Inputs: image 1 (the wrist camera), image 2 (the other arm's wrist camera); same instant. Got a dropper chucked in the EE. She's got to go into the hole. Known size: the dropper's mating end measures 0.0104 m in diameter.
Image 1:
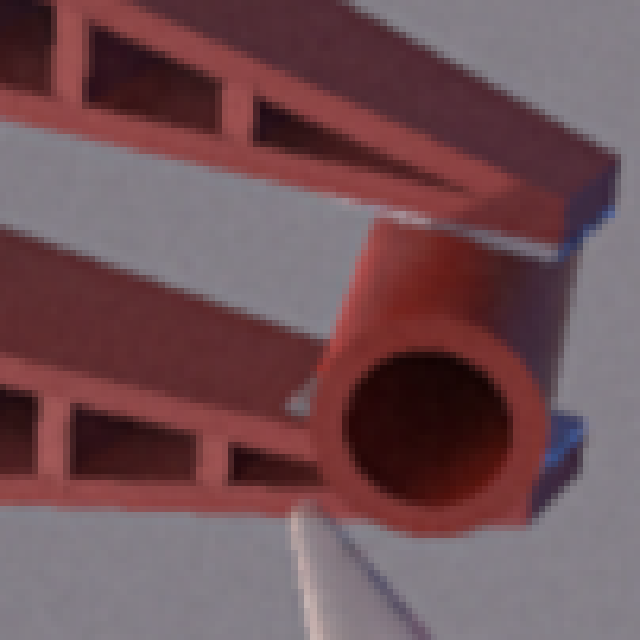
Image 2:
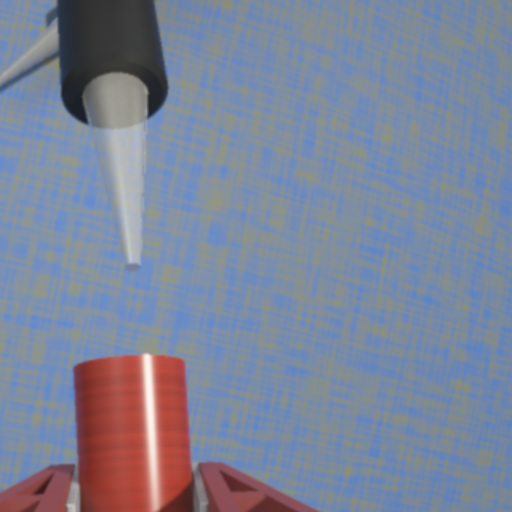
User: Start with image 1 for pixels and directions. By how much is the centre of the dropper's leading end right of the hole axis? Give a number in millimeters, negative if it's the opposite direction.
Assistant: -5.9

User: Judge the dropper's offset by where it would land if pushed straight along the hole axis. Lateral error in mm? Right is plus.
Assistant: -5.9 mm

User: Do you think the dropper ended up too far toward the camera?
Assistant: No

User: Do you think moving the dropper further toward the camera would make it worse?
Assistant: No

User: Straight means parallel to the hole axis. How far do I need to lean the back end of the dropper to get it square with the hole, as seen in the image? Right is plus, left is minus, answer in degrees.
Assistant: -18°

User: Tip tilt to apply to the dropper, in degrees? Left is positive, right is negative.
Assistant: -18°
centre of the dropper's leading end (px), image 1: (307, 515)
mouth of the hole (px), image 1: (427, 428)
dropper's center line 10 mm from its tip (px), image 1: (339, 585)
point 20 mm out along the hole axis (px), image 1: (393, 561)
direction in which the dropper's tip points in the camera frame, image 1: [-0.28, -0.41, 0.87]
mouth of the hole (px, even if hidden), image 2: (129, 365)
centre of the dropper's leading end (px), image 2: (132, 267)
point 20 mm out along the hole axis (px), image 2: (121, 232)
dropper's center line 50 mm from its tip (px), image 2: (108, 37)
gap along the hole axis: 12.7 mm
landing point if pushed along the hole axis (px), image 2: (138, 357)
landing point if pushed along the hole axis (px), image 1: (333, 434)

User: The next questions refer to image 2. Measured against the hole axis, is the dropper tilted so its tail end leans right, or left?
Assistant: left

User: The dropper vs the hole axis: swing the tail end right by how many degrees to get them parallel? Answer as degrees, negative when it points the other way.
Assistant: +2

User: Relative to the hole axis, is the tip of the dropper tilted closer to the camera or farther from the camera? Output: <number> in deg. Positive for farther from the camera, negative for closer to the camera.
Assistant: -19

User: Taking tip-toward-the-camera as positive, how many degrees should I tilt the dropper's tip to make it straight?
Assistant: -19 degrees
